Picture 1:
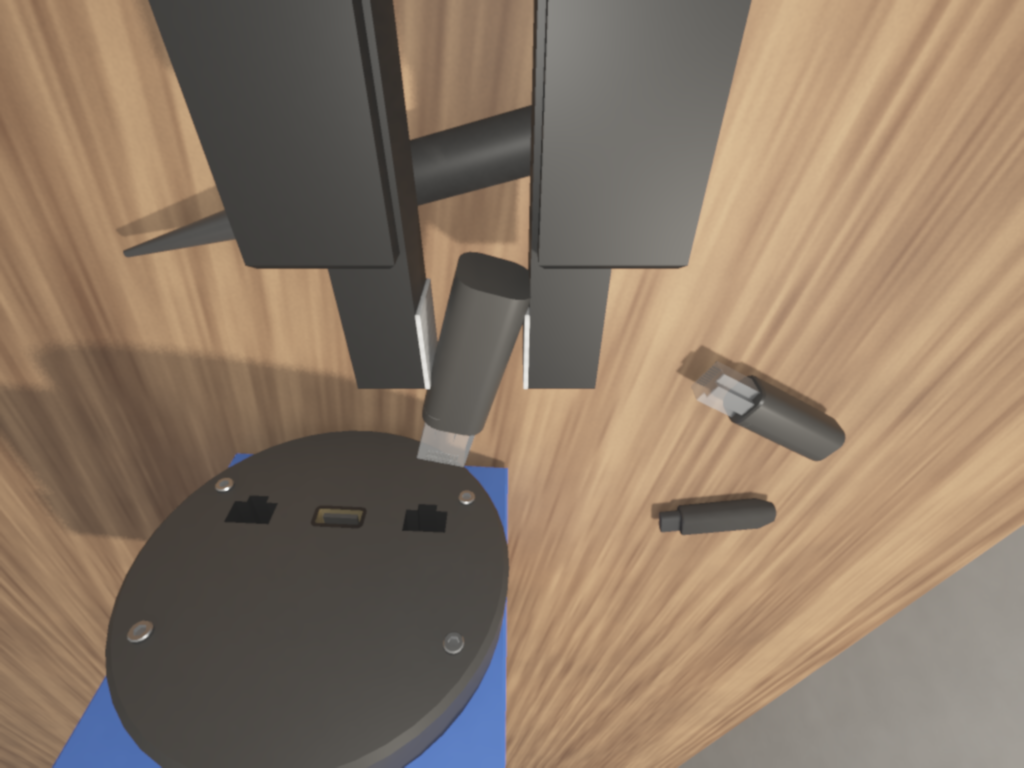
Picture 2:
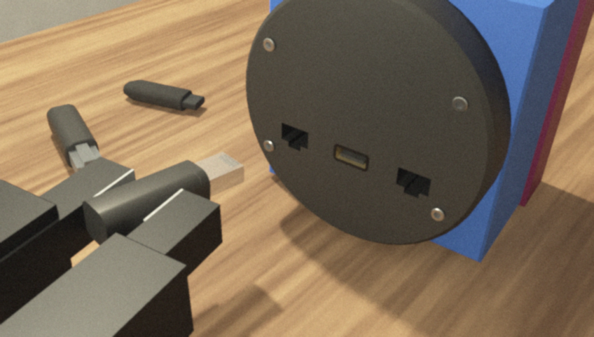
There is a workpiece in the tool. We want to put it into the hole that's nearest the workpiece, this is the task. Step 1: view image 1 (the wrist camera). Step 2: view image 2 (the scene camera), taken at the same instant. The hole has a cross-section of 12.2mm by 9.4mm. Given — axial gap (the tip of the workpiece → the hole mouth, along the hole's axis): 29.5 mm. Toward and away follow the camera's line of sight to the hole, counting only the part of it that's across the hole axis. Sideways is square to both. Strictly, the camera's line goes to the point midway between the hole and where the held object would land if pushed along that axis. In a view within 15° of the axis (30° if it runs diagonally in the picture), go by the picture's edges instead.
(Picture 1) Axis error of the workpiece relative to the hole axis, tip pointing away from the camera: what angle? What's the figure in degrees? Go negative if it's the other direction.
4
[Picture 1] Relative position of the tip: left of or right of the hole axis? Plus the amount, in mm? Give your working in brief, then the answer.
Tip at (441, 452), hole at (425, 520)
Gap along the axis ≈ 29.5 mm
Pushed straight in, it lands at (442, 522)
Its miss has a component of 17.4 px right
Scale that way ≈ 3.51 px/mm
Offset = 17.4 / 3.51 = 5.0 mm
So: Right, 5.0 mm
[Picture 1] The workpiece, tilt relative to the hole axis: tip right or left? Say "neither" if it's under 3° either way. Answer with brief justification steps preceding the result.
Tip at (441, 452)
50 mm back along its center line: (493, 284)
If it were straight, that would be at (439, 269)
The difference has a component of 52.2 px right
At about 5.41 px/mm, that's 52.2 / 5.41 = 9.6 mm
Its back end leans asin(9.6 / 50) = 11° that way, so its tip points left
So: Left
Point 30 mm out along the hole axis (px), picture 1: (421, 449)
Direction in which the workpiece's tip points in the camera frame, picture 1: [-0.28, 0.71, 0.64]
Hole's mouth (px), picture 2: (294, 135)
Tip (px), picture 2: (233, 166)
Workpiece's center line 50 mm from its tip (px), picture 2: (101, 223)
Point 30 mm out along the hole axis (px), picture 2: (244, 172)
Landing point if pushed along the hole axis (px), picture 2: (283, 131)
